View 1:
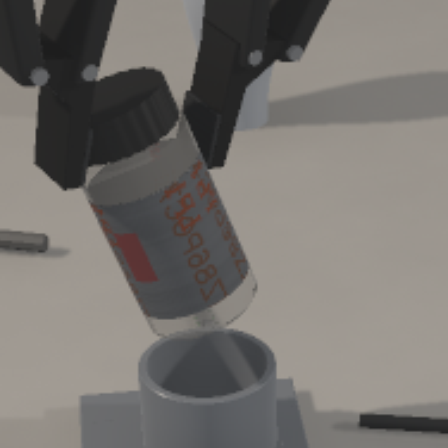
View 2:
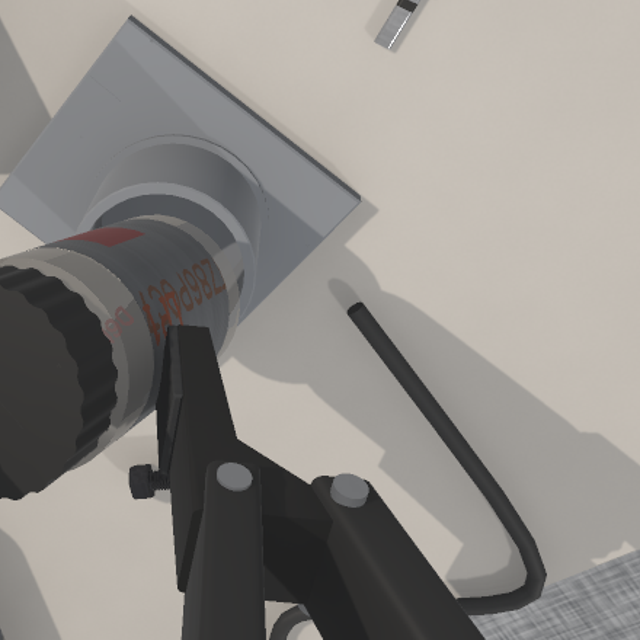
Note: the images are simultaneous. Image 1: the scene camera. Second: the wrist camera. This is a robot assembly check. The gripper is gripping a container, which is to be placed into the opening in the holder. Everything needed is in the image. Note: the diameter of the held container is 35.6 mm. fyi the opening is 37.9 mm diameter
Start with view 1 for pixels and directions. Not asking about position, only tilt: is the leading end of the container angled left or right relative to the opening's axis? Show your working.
Leading end at (205, 308)
50 mm back along its center line: (141, 170)
If it were straight, that would be at (198, 160)
The difference has a component of 57.6 px left
At about 3.46 px/mm, that's 57.6 / 3.46 = 16.6 mm
Its rear end leans asin(16.6 / 50) = 19° that way, so its leading end points right
So: Right
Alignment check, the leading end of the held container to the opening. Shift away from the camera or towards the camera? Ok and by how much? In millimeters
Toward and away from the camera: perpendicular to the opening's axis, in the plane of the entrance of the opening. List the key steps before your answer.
View 1: leading end at (205, 308), opening at (207, 363)
View 2: leading end at (161, 296), opening at (160, 271)
Let g be the gap along the axis, d the offset away from view 1's camera, and s the offset to the right in view 1
s ≈ 0.2 mm
In view 1 it looks 16.9 mm out along the axis: 0.84 g + 0.55 d = 16.9
In view 2 it looks 5.1 mm out along the axis: 0.43 g - 0.81 d + 0.4 s = 5.1
Solving: g = 17.9 mm, d = 3.3 mm
So: Towards, 3.3 mm
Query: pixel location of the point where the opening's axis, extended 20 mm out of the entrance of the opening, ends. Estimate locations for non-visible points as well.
(204, 308)
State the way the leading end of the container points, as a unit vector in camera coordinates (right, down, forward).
[0.34, 0.78, 0.53]
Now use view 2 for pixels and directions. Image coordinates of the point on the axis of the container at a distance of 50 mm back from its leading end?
(54, 352)
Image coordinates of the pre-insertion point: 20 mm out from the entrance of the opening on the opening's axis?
(148, 309)
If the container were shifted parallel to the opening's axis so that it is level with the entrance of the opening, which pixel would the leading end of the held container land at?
(171, 262)
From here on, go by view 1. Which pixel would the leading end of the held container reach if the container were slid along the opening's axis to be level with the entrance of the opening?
(207, 357)
